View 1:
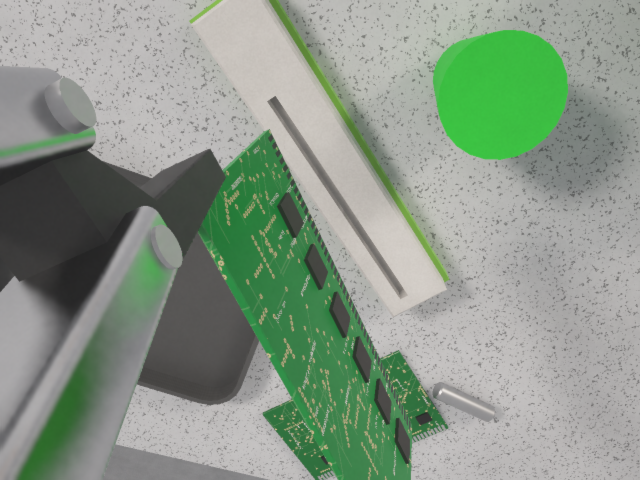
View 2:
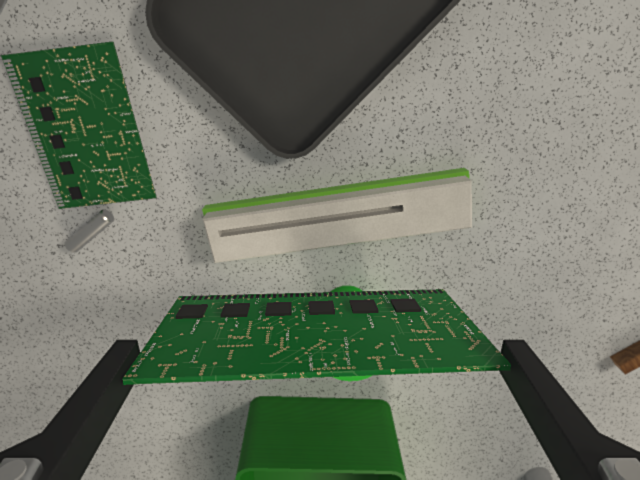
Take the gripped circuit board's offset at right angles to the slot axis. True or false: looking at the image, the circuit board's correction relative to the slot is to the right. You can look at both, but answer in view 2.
False
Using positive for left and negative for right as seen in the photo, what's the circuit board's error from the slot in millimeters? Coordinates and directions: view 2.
-2.2 mm
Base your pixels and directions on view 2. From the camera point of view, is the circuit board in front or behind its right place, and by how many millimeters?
Behind, 1.0 mm
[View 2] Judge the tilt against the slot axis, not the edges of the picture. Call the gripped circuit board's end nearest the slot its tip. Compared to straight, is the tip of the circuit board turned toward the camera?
No
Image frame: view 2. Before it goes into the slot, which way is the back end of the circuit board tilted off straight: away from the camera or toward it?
The back end is tilted 8° toward the camera.
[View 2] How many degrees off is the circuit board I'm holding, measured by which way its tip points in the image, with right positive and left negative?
-2°
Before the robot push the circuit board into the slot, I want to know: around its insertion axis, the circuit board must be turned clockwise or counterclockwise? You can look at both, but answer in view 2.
Counterclockwise
